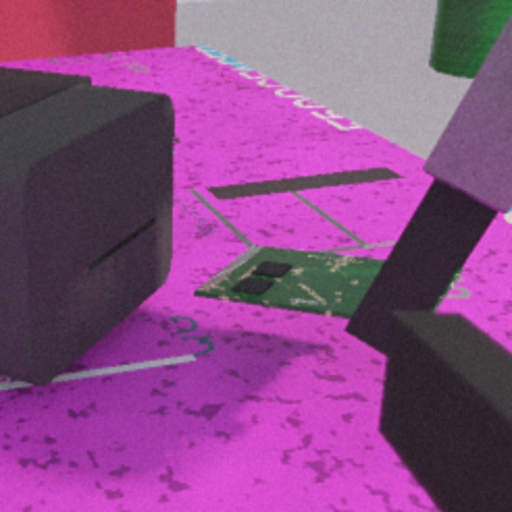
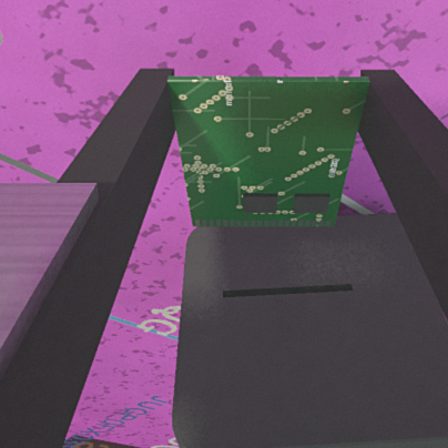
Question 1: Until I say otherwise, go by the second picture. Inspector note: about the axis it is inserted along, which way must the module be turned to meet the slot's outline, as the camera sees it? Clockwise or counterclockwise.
counterclockwise

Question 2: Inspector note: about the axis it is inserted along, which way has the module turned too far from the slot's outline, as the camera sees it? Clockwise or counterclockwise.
clockwise

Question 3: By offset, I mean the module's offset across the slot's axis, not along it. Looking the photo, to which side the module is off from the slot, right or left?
Left

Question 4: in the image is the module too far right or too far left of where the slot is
too far left

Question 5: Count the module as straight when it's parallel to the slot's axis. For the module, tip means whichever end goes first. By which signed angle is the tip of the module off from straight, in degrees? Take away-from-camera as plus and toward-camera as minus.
+5°

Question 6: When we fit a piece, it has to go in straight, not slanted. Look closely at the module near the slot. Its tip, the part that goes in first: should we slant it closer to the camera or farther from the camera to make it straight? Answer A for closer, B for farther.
A

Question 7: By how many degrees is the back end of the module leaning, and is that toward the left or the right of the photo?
2°, toward the right.

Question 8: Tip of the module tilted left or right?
Left

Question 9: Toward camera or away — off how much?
4.6 mm away from the camera.

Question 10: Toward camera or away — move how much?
4.6 mm toward the camera.
